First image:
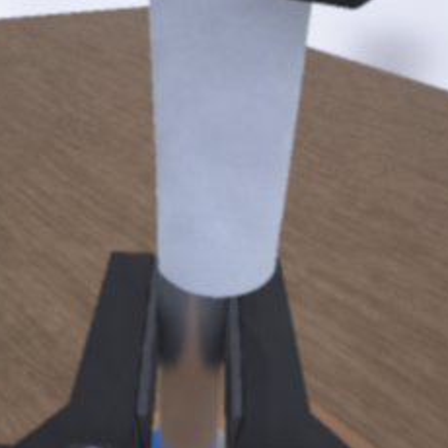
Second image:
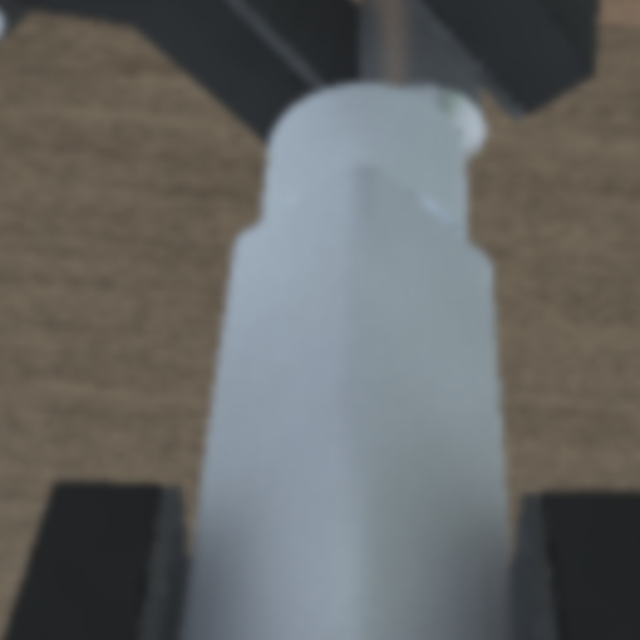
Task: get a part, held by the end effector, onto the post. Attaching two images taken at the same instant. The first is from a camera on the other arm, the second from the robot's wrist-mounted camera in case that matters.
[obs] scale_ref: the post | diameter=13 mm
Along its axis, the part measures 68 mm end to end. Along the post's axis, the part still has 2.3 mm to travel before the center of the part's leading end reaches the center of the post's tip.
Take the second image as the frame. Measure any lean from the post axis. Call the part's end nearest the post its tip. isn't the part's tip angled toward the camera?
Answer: no
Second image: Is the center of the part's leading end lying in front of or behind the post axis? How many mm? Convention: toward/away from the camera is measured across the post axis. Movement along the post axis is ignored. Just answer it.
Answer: 1 mm in front
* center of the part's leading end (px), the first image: x=216, y=260
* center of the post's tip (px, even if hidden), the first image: x=195, y=257
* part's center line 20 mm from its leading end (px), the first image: x=221, y=153
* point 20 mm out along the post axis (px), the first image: x=199, y=153
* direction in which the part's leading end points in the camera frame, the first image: [-0.01, 0.83, 0.56]
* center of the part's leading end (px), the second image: x=367, y=157
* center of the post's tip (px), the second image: x=421, y=146
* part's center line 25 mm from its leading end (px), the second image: x=359, y=352
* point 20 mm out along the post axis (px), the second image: x=423, y=301
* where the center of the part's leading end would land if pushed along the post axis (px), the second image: x=367, y=141
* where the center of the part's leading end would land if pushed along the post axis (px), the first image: x=215, y=271
